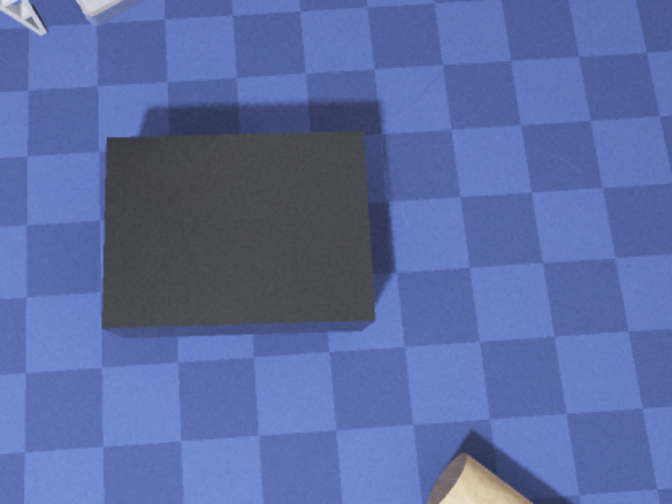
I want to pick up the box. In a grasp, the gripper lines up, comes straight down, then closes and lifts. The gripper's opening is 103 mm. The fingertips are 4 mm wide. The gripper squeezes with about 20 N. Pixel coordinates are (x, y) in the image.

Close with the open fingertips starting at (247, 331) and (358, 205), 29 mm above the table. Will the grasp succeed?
No
